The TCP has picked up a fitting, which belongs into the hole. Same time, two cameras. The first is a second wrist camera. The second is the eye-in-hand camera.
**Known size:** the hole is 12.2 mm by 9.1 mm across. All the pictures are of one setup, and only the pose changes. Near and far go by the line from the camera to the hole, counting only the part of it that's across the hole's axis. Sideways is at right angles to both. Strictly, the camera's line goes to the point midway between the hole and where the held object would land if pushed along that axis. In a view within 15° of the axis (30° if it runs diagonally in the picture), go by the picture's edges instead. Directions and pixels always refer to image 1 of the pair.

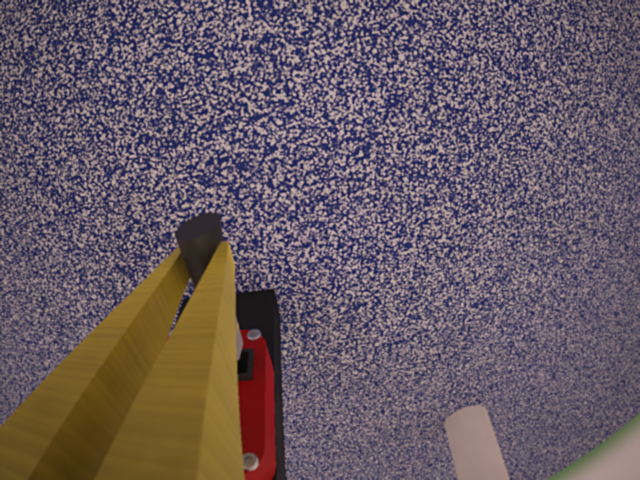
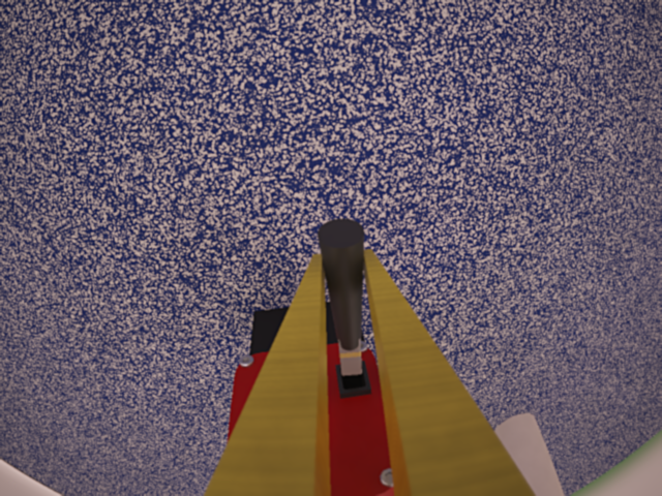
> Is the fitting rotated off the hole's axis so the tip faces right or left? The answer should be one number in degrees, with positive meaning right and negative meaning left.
-3

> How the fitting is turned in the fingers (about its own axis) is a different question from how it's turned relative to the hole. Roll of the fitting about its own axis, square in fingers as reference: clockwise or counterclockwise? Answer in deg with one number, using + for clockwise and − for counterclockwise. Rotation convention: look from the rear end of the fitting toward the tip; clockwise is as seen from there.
0

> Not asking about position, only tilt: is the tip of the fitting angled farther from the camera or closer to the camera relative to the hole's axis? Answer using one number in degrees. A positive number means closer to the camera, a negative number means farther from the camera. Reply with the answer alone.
6

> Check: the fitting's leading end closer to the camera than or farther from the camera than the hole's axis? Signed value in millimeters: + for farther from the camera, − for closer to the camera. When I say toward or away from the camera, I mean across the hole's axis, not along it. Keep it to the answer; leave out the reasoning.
-0.3

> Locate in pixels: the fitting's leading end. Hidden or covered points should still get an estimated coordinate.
(232, 351)

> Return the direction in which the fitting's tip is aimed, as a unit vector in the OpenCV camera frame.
[0.09, 0.91, 0.41]

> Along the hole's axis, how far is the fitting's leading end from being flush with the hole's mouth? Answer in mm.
7.4 mm

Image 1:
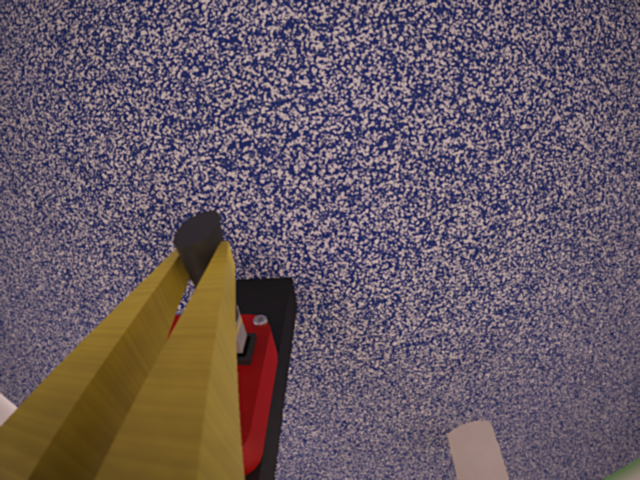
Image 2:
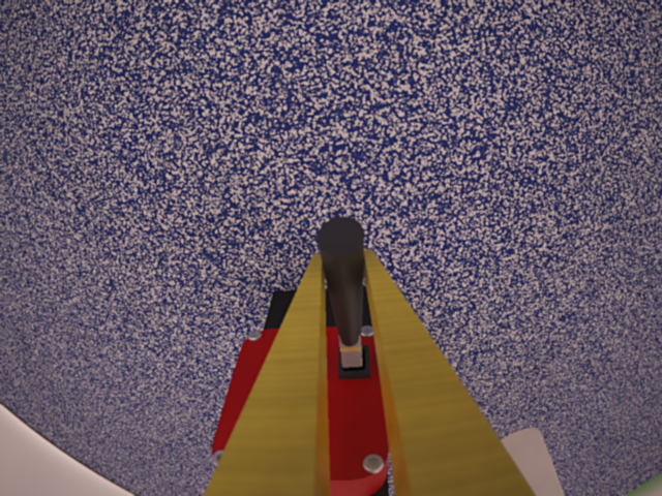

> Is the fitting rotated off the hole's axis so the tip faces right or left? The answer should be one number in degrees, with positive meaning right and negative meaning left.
0

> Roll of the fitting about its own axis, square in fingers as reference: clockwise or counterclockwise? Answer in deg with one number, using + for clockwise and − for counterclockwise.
3

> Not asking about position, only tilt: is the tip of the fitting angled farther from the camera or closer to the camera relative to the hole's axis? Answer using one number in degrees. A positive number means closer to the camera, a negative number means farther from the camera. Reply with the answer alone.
0

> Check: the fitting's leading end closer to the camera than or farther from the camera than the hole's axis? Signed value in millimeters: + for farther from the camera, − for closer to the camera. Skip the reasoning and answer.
0.3

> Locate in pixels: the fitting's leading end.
(236, 344)

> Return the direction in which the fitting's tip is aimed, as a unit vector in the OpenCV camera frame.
[0.10, 0.85, 0.51]

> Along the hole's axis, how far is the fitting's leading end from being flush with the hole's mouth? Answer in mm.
1.3 mm

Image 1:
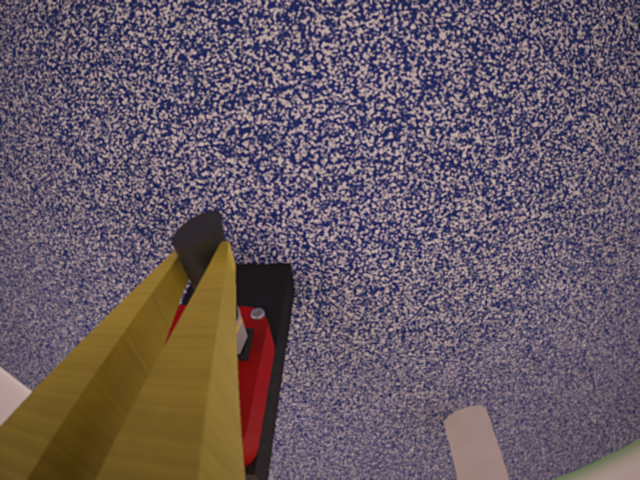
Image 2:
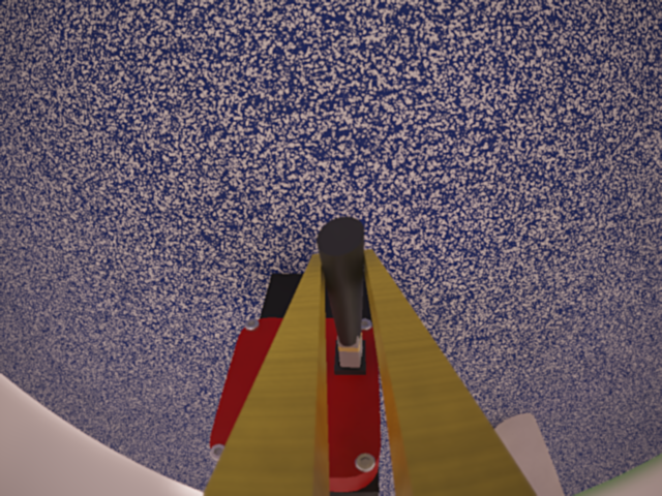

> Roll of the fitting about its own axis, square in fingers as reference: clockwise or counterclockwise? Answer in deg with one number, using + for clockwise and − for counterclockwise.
10

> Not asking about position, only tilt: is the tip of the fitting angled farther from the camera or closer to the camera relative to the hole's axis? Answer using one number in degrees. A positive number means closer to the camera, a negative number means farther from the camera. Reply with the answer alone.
6

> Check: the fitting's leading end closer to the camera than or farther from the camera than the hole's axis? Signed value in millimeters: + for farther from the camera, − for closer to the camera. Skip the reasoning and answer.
-2.0

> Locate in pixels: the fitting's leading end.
(235, 344)

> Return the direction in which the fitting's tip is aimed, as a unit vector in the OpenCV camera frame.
[0.10, 0.85, 0.51]

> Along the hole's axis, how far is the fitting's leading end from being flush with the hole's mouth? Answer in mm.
0.8 mm

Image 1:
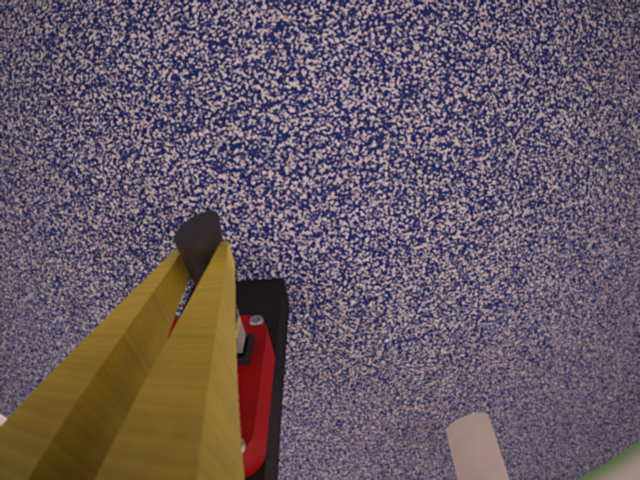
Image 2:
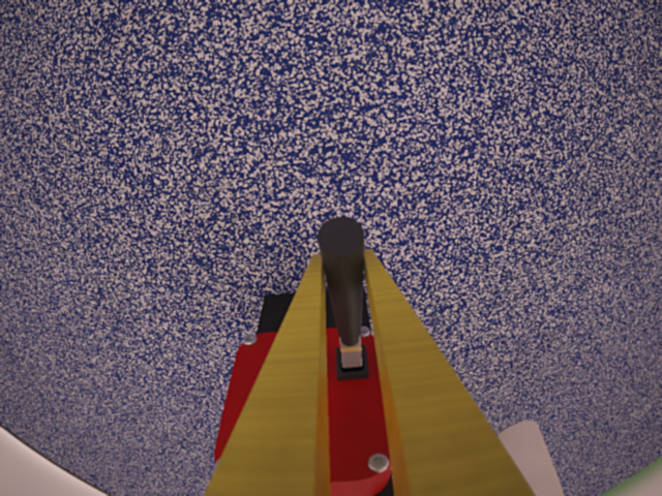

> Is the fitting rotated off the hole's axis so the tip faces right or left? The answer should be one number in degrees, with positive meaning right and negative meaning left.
0

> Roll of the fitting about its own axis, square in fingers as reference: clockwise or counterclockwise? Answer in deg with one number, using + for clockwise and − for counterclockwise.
0

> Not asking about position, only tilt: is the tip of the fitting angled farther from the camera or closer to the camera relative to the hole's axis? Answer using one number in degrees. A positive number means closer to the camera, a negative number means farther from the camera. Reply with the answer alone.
0

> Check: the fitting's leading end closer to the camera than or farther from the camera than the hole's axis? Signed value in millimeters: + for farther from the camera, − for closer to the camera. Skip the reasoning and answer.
0.0

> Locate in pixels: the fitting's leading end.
(235, 344)

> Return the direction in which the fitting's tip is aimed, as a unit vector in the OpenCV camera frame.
[0.10, 0.85, 0.51]

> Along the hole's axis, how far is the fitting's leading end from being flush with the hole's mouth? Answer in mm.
1.6 mm

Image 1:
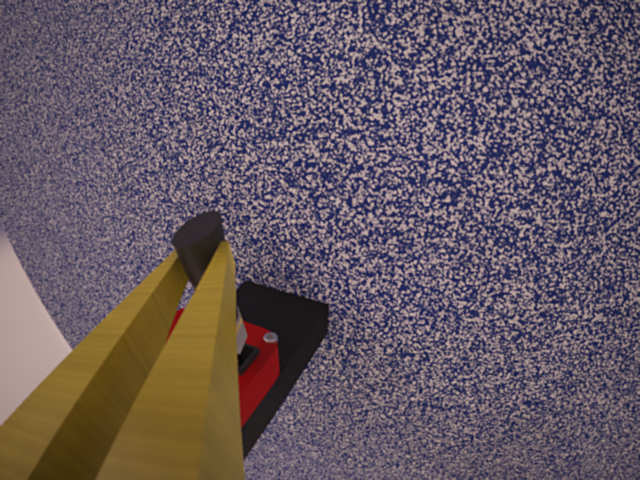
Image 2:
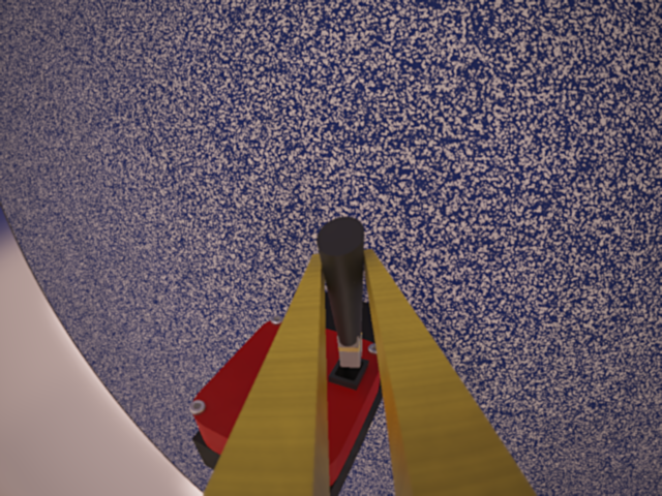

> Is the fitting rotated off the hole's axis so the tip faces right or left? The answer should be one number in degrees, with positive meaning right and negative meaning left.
7

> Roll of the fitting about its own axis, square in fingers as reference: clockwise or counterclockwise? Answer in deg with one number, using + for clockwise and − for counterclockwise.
9

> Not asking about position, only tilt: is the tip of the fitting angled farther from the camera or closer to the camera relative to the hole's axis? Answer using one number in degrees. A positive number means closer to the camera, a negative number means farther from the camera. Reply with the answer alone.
-1

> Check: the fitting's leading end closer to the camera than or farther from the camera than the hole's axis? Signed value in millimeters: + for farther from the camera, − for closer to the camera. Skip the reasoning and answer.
-2.2

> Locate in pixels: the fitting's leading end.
(235, 344)

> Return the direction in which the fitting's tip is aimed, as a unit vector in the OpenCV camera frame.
[0.10, 0.85, 0.51]

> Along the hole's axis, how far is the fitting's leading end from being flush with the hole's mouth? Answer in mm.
8.7 mm

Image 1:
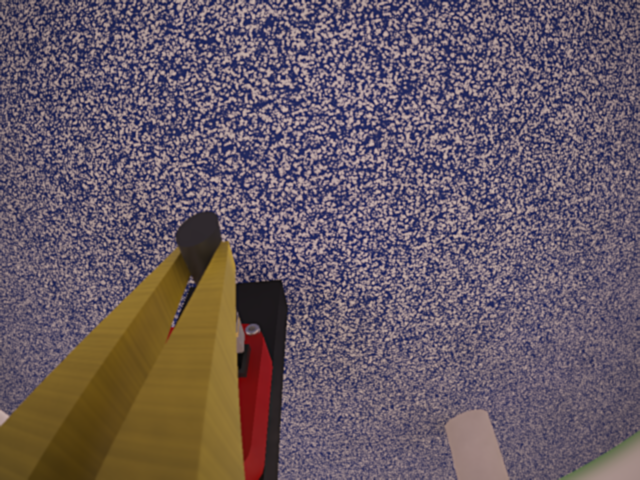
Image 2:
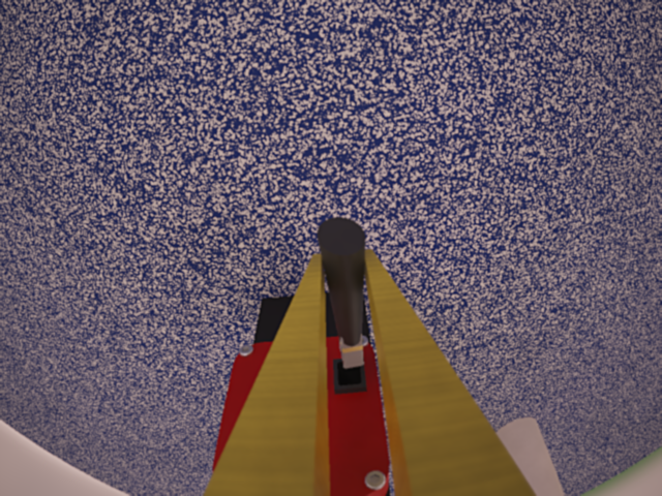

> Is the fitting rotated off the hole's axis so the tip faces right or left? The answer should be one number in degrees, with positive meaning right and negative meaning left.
-2

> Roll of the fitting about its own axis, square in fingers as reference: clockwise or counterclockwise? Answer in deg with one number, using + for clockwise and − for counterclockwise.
-7

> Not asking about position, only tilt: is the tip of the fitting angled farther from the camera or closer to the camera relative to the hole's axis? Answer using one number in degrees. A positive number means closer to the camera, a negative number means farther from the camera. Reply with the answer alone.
2

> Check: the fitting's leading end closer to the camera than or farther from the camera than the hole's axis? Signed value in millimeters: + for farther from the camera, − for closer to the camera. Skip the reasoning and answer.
3.8

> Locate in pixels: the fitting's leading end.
(235, 344)

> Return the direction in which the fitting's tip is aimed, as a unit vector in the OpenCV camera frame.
[0.10, 0.85, 0.51]

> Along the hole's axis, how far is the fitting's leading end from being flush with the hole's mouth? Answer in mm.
3.2 mm
